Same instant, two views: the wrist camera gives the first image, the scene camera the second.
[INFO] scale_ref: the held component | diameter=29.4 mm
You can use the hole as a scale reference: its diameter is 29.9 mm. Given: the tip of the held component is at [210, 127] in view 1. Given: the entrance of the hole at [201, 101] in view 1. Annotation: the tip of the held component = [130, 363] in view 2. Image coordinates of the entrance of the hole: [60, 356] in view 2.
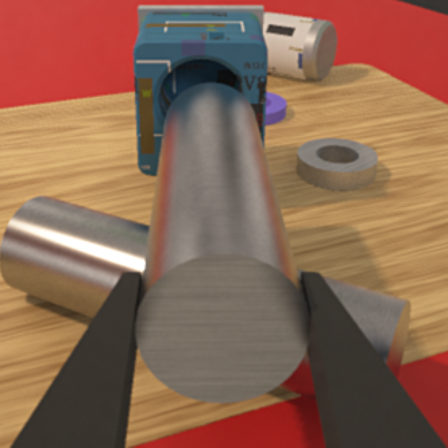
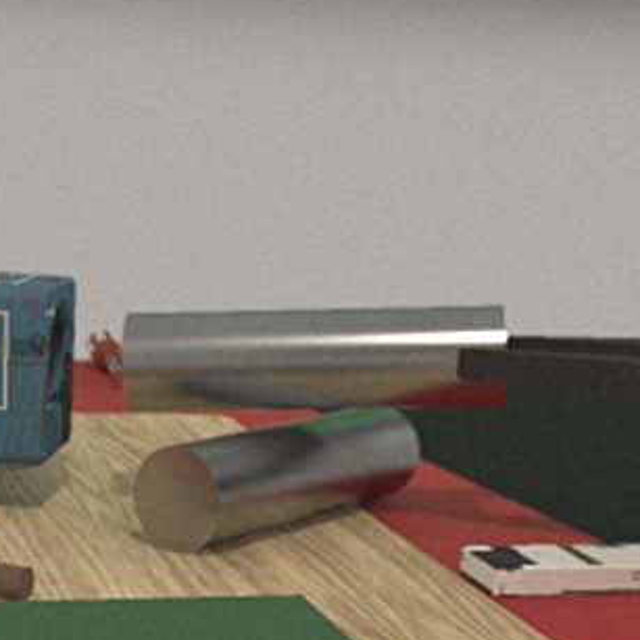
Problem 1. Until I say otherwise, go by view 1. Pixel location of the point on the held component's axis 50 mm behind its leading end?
[214, 189]

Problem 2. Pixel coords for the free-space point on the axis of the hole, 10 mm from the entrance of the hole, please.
[201, 112]

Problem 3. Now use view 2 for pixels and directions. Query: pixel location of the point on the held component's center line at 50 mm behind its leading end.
[298, 359]

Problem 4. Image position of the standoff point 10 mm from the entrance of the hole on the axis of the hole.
[93, 359]

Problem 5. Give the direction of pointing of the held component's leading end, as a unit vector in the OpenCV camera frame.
[-1.00, 0.01, 0.08]

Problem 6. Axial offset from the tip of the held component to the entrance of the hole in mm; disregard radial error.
20.5 mm

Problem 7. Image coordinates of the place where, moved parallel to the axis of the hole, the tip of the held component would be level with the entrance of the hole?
[61, 358]

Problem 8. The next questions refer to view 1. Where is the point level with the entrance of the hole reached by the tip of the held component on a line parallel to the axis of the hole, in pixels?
[209, 103]

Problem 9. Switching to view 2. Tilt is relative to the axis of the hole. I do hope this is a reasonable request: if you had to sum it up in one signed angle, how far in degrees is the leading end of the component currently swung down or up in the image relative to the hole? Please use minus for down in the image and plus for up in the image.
-5°

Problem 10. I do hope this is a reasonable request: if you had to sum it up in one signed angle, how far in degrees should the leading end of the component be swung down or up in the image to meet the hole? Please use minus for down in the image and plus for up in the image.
+5°

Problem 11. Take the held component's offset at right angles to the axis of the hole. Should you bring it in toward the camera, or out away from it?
In toward the camera

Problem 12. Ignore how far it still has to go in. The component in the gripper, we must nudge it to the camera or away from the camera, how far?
To the camera, 3.0 mm.

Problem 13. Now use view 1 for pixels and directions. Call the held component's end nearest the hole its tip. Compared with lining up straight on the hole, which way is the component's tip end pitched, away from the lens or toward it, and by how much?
Away from the lens, 5°
